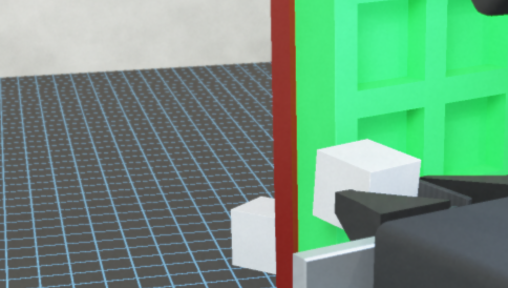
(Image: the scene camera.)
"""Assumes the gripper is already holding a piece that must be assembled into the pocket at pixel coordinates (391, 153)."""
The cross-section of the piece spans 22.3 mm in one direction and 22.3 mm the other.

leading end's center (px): (339, 176)
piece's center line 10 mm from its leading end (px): (360, 185)
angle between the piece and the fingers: 9°
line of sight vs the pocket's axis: 40°
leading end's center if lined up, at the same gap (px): (402, 157)
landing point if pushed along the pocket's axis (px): (328, 172)

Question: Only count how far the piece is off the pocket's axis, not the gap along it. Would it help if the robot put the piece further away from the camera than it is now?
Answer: Yes

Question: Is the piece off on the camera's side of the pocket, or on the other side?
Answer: the camera's side

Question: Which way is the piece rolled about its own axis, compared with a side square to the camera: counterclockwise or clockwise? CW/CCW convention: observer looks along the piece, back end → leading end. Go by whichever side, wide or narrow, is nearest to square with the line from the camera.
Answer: counterclockwise

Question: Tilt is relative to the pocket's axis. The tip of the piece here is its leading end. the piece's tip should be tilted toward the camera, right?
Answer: no
